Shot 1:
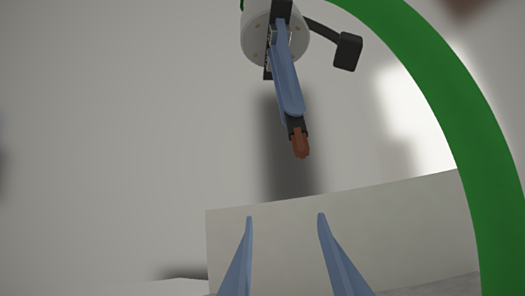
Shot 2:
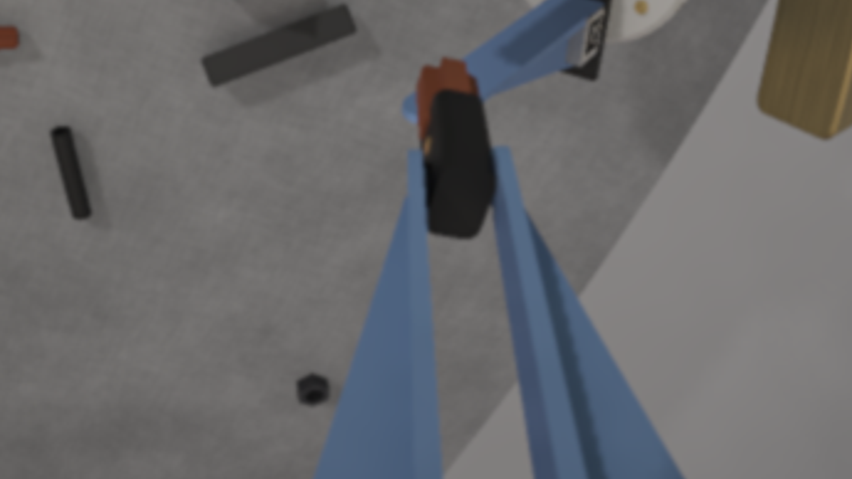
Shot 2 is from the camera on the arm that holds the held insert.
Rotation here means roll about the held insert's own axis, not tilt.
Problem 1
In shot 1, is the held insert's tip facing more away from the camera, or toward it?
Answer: Toward
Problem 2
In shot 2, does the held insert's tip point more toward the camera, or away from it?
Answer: Away
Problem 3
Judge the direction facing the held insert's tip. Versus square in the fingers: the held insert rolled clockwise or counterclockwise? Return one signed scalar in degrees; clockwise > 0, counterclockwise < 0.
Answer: -16
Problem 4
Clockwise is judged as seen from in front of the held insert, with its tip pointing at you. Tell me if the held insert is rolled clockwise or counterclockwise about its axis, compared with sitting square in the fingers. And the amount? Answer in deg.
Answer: Counterclockwise, 16 degrees
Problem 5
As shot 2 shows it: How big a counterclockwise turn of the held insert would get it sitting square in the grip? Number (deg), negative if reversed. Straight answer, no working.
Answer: 16
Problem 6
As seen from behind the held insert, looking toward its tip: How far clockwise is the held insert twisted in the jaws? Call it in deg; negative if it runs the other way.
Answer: 16
